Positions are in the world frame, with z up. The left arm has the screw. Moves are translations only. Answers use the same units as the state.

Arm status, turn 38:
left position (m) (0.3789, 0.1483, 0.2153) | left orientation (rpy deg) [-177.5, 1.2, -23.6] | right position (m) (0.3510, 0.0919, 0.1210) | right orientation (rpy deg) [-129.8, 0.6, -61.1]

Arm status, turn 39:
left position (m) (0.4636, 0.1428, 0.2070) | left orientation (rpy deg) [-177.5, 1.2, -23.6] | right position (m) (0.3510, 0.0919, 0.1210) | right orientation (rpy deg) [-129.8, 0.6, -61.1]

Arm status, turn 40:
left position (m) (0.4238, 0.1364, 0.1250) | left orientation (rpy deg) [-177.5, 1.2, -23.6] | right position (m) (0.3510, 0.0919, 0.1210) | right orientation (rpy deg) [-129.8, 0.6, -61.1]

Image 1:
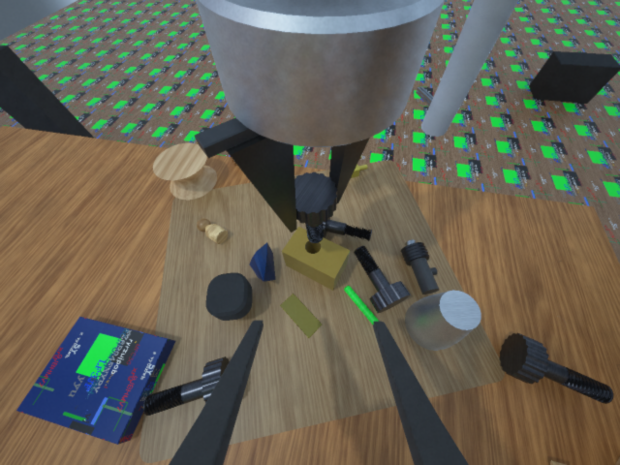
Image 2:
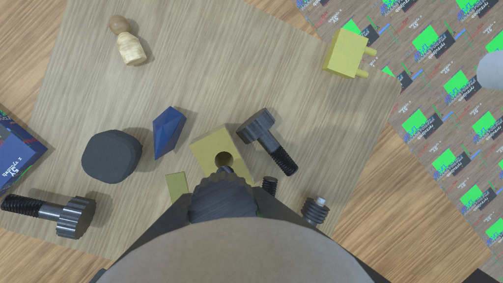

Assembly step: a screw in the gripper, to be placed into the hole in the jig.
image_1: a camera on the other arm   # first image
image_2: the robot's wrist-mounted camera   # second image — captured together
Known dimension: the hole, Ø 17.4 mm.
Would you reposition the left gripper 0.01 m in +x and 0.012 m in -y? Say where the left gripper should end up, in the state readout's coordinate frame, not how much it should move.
(0.4338, 0.1244, 0.1250)
